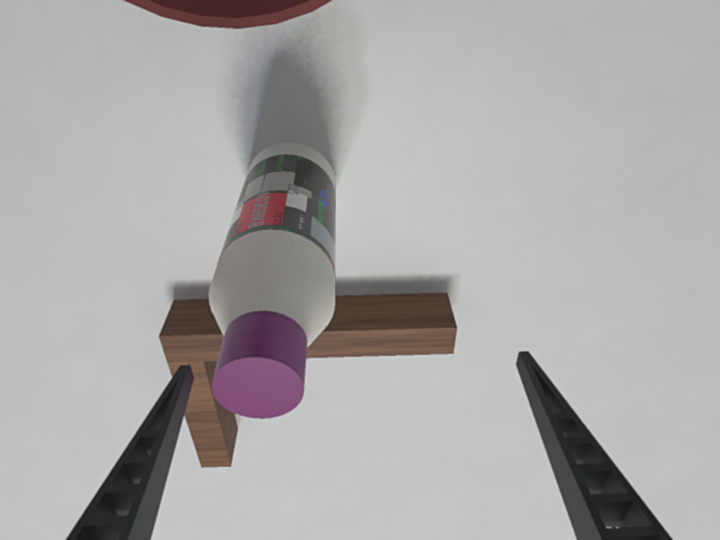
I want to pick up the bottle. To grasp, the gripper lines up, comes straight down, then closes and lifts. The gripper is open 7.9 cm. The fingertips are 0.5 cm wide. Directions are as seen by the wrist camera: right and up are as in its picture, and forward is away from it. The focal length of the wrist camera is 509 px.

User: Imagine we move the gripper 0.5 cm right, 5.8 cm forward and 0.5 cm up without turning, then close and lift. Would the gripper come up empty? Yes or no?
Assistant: Yes
